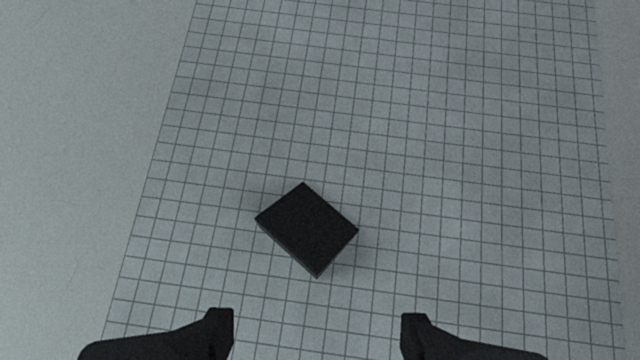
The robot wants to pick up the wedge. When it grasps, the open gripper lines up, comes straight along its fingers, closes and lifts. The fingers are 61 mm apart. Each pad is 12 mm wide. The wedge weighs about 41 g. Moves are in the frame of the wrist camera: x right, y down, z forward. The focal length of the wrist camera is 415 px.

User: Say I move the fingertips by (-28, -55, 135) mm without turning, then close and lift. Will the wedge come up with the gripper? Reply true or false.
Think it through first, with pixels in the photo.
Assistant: Open fingertips: (233, 178) and (321, 180)
Their height above the table: 25 mm
Way in: clear.
Between the pads: nothing. They close 9 mm to the side of it.
Answer: false

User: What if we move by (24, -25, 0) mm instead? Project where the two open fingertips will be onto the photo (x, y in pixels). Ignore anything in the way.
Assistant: (299, 258) and (465, 262)

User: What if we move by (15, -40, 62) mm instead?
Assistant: (287, 207) and (405, 210)

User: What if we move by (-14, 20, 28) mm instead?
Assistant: (215, 350) and (355, 354)
